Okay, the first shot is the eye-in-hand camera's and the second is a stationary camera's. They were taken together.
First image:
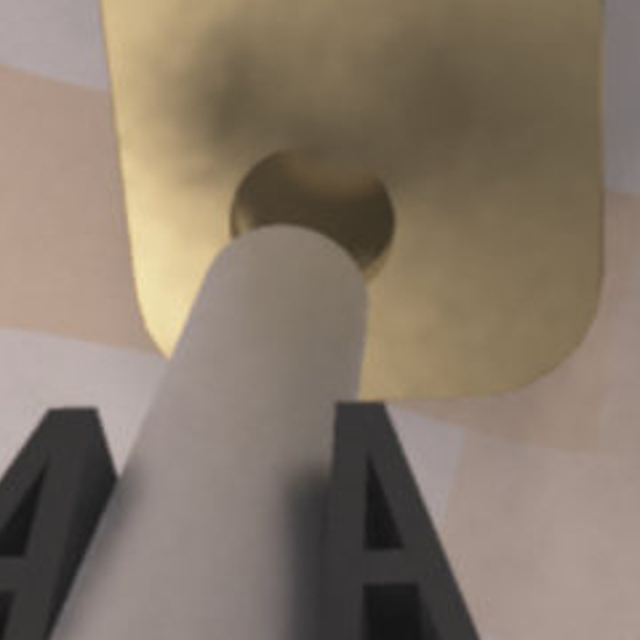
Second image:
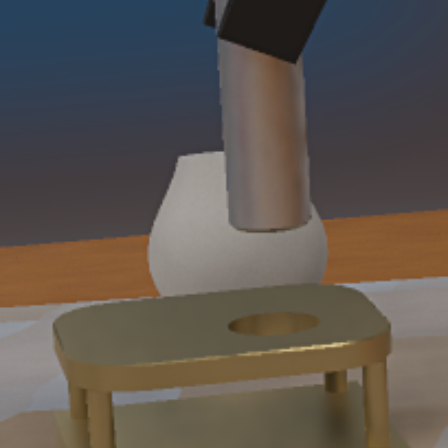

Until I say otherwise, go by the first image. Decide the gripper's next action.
It's lined up and straight, so guide it straight in.
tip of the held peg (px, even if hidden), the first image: (285, 300)
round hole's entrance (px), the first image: (312, 225)
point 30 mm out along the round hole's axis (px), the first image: (283, 337)
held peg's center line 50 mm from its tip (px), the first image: (204, 607)
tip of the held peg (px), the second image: (270, 224)
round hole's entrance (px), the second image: (274, 323)
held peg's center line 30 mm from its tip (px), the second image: (261, 77)
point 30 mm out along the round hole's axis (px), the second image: (265, 179)
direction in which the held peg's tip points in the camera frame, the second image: [0.07, 0.96, 0.26]
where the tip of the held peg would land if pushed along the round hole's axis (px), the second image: (276, 324)
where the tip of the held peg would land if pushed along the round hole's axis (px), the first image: (305, 228)
